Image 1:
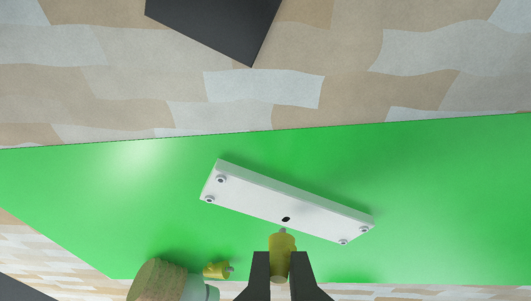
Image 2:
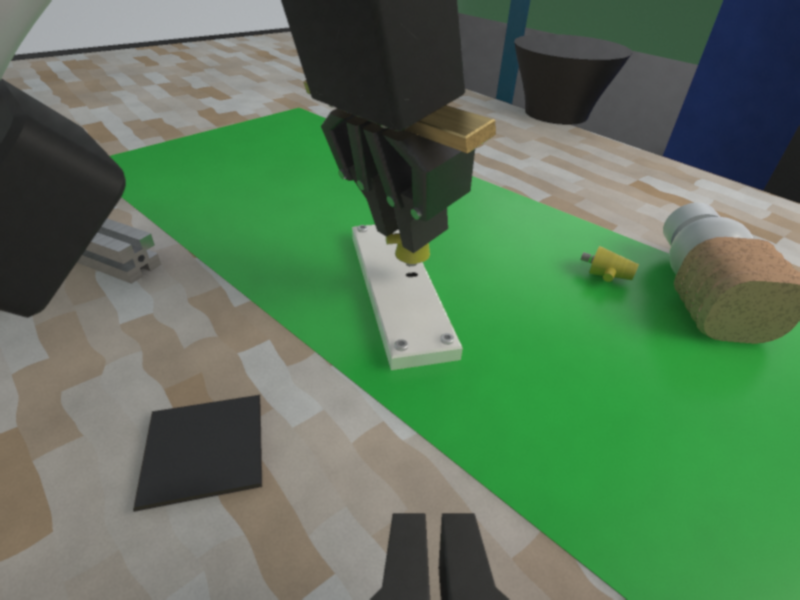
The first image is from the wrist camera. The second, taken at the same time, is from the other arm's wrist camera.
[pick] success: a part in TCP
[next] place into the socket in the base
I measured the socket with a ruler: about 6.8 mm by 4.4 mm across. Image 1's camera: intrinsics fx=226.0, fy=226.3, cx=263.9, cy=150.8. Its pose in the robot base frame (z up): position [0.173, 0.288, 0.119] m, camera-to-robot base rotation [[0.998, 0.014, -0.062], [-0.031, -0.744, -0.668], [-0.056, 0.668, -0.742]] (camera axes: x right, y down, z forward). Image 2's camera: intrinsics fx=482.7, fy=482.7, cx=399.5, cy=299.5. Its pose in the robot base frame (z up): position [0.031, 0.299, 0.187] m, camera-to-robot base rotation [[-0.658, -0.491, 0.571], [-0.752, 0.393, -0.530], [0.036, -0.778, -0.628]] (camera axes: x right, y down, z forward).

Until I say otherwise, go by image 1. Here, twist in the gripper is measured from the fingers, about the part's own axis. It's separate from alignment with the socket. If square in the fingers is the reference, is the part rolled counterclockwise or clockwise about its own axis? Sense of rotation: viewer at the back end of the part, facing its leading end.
clockwise

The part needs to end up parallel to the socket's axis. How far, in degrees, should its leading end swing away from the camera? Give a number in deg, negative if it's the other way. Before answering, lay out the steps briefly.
Leading end at (282, 229)
20 mm back along its center line: (279, 262)
If it were straight, that would be at (282, 263)
The difference has a component of 1.0 px toward the camera
At about 0.76 px/mm, that's 1.0 / 0.76 = 1.3 mm
Its back end leans asin(1.3 / 20) = 4° that way, so its leading end points away from the camera
Answer: -4

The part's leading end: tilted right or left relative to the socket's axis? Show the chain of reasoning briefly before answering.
Leading end at (282, 229)
20 mm back along its center line: (279, 262)
If it were straight, that would be at (282, 263)
The difference has a component of 2.8 px left
At about 1.82 px/mm, that's 2.8 / 1.82 = 1.5 mm
Its back end leans asin(1.5 / 20) = 4° that way, so its leading end points right
Answer: right

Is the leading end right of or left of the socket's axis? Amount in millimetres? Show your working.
Leading end at (282, 229), socket at (285, 219)
Gap along the axis ≈ 9.2 mm
Pushed straight in, it lands at (282, 216)
Its miss has a component of 3.4 px left
Scale that way ≈ 1.54 px/mm
Offset = 3.4 / 1.54 = 2.2 mm
Answer: left, 2.2 mm

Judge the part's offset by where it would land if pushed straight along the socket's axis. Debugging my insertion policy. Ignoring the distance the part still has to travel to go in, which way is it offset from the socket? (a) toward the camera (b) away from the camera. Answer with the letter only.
a

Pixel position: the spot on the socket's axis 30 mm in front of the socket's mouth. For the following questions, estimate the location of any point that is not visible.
(286, 267)

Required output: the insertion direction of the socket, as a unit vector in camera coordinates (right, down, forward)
[0.06, -0.67, 0.74]

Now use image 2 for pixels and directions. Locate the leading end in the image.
(411, 264)

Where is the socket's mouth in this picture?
(411, 274)

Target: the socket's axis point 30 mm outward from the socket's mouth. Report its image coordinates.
(414, 224)

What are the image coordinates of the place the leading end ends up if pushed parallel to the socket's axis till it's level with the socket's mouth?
(410, 278)

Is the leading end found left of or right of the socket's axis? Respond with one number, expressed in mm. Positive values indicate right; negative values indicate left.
-0.5
